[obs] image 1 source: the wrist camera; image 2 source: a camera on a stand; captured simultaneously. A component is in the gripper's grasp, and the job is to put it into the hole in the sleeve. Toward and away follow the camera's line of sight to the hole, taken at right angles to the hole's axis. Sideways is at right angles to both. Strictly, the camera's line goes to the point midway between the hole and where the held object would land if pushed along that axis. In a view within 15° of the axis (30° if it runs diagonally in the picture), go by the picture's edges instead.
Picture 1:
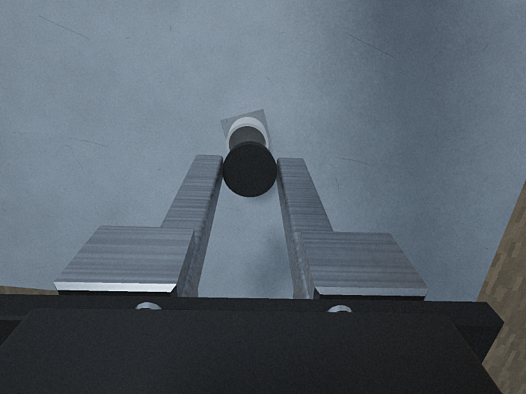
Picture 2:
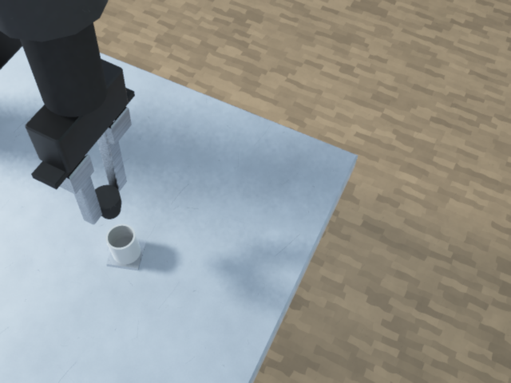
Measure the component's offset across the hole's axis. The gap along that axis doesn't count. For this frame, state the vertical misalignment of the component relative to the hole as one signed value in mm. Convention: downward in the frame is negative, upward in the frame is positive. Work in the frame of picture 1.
+1.4 mm
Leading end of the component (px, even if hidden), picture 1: [249, 159]
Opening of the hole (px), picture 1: [247, 144]
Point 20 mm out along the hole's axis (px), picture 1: [246, 151]
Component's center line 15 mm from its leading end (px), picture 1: [249, 167]
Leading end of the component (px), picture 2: [110, 210]
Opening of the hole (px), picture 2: [120, 236]
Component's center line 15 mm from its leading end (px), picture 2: [107, 201]
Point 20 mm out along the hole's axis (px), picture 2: [116, 225]
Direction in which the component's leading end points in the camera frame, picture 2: [-0.02, 0.56, 0.83]
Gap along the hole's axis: 42.8 mm
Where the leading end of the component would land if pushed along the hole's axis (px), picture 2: [120, 234]
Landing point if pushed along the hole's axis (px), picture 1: [250, 142]
